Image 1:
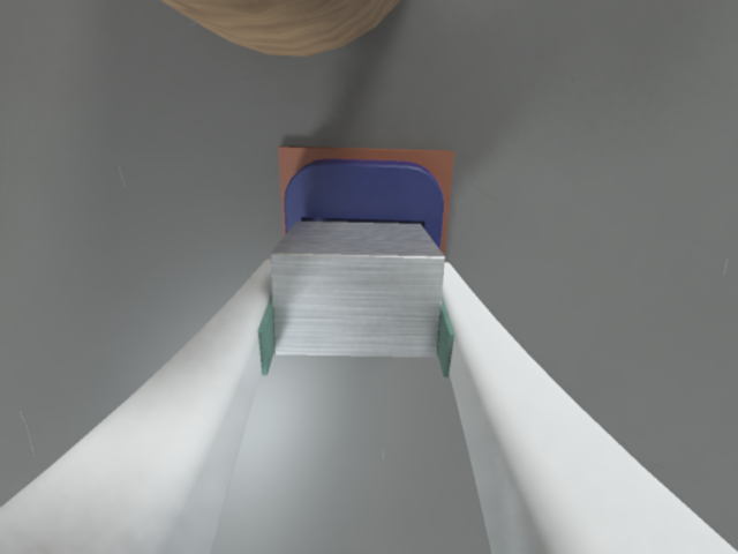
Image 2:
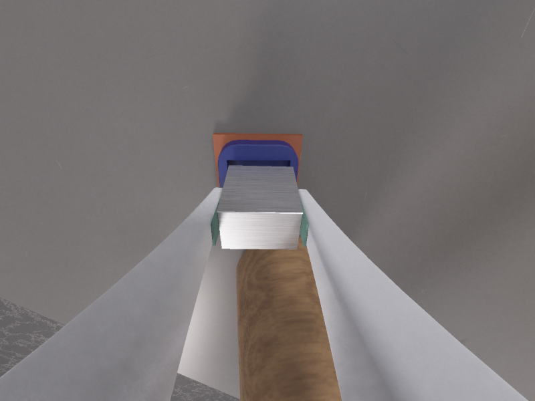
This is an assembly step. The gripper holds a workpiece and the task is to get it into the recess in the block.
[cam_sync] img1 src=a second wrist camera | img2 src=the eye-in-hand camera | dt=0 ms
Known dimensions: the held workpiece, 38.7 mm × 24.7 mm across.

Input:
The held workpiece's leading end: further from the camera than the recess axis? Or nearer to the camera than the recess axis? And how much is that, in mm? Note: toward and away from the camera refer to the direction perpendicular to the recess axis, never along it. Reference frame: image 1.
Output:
0 mm
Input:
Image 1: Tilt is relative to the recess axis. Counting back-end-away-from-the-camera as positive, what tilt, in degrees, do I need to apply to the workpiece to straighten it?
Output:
6 degrees
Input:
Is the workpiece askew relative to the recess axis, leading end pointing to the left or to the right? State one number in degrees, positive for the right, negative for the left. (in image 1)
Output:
-2
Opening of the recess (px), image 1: (362, 257)
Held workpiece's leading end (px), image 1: (358, 260)
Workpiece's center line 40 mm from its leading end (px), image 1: (357, 302)
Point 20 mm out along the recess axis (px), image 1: (359, 280)
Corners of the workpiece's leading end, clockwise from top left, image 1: (296, 221), (420, 223), (415, 298), (298, 296)
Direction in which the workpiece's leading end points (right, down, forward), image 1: [-0.02, -0.30, 0.95]
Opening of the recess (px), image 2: (258, 179)
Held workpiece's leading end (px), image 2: (260, 183)
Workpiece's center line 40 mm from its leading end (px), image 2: (260, 226)
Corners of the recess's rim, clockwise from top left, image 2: (226, 160), (290, 160), (287, 196), (229, 196)
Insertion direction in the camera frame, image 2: [-0.07, -0.51, 0.86]
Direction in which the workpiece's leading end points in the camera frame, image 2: [-0.01, -0.60, 0.80]
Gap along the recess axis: 5 mm
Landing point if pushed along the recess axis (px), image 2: (260, 179)
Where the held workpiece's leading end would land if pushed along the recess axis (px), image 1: (358, 255)
